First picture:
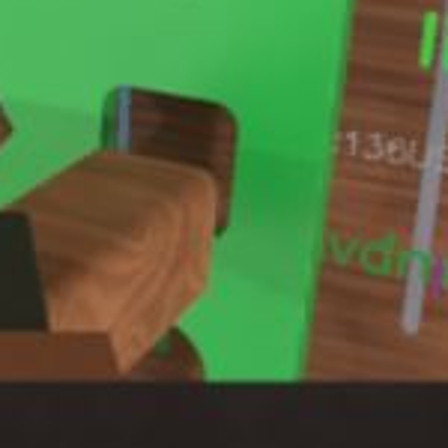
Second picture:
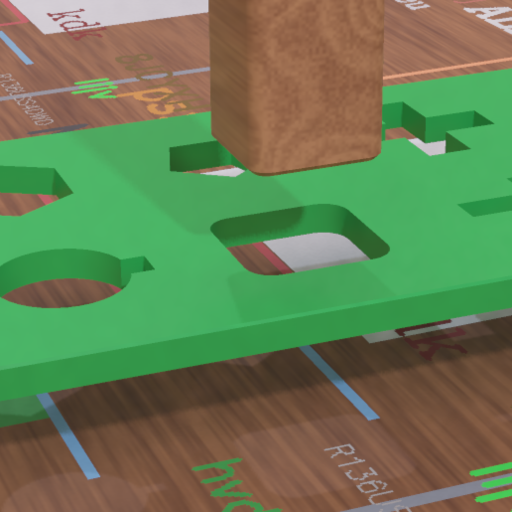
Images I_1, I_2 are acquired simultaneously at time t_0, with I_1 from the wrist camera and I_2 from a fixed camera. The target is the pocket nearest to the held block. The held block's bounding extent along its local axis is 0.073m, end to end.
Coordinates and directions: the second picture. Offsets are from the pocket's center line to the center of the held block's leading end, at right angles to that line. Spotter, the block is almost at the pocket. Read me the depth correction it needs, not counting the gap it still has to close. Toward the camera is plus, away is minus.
-5.9 mm

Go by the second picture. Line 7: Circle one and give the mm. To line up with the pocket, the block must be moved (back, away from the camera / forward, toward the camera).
Back, away from the camera, 5.9 mm
